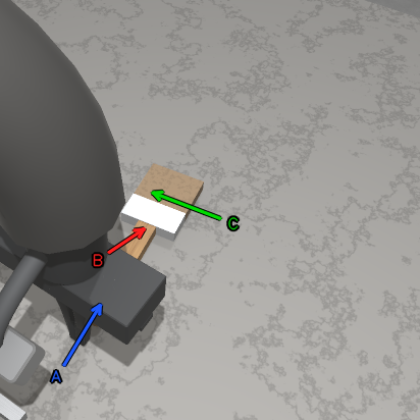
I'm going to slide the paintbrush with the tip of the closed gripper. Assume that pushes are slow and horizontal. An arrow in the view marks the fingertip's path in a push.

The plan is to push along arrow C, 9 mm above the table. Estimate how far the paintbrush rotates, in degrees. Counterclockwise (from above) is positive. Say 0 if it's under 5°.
24
